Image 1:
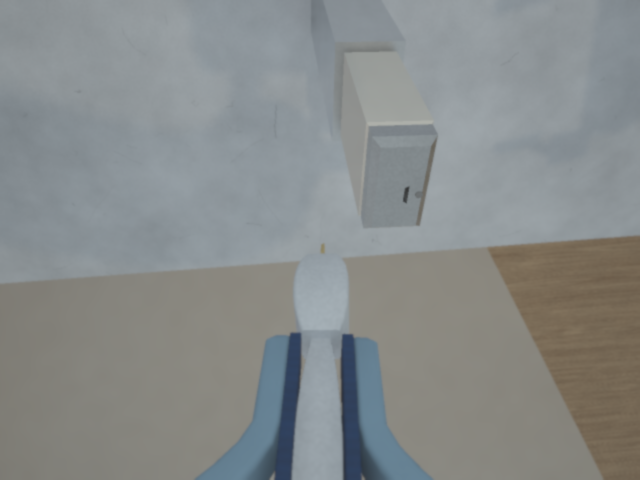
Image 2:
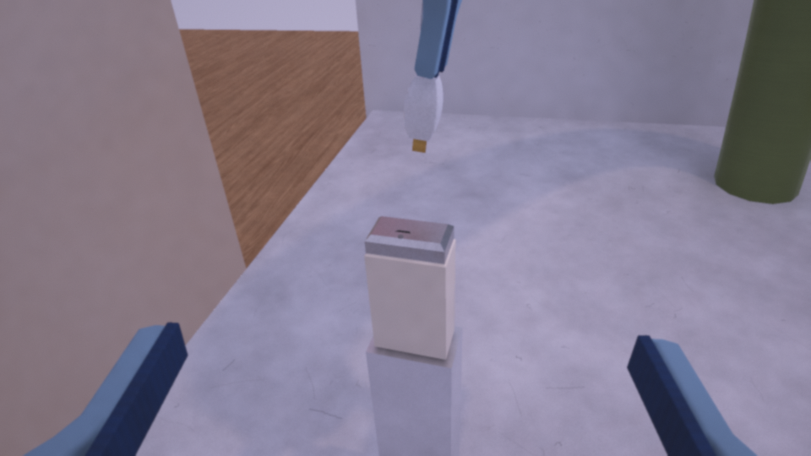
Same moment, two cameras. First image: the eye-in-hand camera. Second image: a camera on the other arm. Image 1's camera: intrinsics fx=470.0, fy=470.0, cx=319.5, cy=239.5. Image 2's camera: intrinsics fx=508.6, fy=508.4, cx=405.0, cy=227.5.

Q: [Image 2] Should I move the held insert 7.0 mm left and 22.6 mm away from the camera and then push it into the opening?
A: Not yet. That move goes the wrong way. Tilt the held insert's back end 8° left and 4° toward the camera, pivoting on its leading end. Twist it 3° clockwise, as seen from its back end. Shift the held insert 7.0 mm left and 22.6 mm toward the camera. Then push it straight in.
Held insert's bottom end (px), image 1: (323, 251)
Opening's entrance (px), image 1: (405, 194)
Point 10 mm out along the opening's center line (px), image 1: (414, 218)
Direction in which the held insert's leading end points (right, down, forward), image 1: [0.02, -0.58, 0.81]
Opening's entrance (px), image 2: (403, 231)
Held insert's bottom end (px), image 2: (418, 151)
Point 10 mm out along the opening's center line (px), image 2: (401, 207)
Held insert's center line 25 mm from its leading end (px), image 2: (426, 84)
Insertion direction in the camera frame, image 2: [0.05, 0.83, 0.56]
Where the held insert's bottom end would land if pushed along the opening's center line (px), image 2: (420, 198)
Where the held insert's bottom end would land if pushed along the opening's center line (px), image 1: (316, 197)
